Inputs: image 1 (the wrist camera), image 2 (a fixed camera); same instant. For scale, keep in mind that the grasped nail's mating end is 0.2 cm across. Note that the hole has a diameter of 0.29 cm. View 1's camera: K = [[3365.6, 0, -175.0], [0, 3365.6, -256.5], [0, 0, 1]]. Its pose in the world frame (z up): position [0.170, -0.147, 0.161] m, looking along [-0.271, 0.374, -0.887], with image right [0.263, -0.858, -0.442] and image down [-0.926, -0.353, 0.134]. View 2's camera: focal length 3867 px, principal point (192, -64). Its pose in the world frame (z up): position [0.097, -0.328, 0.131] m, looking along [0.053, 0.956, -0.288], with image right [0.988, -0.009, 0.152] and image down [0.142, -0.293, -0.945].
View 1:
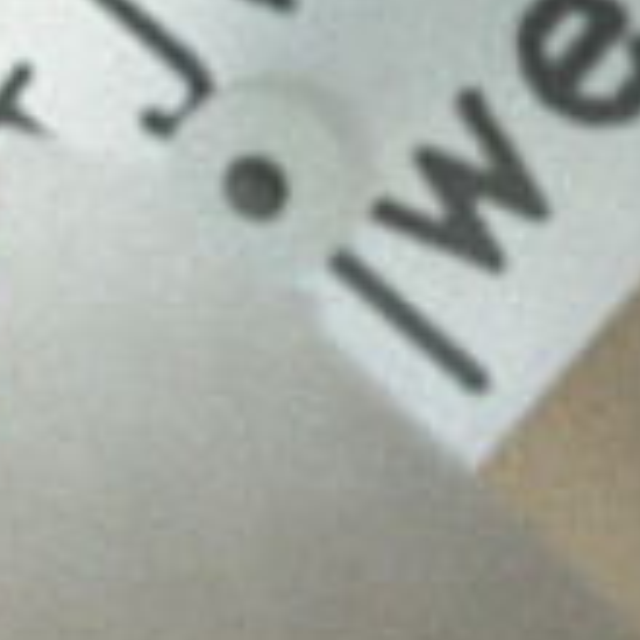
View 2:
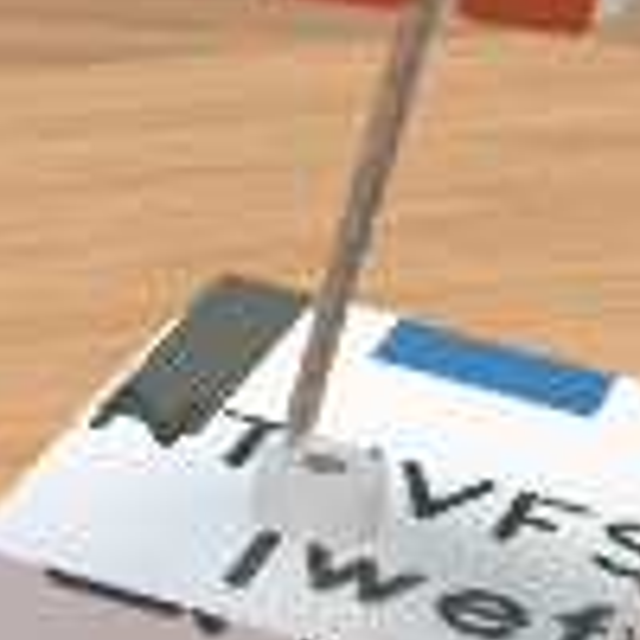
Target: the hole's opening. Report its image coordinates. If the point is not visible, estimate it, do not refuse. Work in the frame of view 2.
(323, 463)

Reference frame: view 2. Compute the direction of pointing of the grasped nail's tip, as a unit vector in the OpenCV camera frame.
[-0.26, 0.93, 0.25]

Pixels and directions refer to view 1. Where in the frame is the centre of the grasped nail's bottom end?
(321, 300)

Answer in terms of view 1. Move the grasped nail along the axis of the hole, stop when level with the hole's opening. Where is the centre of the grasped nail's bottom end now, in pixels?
(333, 289)

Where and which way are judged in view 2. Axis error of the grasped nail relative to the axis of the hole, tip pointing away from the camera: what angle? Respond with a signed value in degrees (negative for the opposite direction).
-3

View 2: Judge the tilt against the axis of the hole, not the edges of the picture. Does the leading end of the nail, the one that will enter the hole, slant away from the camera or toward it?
toward

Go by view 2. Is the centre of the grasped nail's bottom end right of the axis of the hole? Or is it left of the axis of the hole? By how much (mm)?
left, 2 mm

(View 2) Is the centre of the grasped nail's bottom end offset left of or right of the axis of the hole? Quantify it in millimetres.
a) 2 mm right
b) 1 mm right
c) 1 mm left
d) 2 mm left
d

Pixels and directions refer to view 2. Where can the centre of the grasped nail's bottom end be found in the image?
(287, 464)

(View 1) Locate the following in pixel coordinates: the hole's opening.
(255, 188)

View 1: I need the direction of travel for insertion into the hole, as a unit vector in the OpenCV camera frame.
[0.44, -0.13, 0.89]

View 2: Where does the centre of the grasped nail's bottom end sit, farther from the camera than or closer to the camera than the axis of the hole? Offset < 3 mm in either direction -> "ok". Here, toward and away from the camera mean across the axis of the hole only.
closer

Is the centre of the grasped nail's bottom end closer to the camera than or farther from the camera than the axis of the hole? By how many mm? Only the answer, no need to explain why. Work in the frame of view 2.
closer, 5 mm

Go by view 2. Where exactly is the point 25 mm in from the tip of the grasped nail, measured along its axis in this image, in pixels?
(403, 66)

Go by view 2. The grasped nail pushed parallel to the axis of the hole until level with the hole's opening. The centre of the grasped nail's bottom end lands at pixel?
(282, 489)

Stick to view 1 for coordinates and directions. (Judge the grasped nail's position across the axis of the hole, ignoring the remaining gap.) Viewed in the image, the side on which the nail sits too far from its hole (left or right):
Right

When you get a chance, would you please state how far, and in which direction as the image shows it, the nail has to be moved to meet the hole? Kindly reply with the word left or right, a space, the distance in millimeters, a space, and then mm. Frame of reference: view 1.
left 3 mm
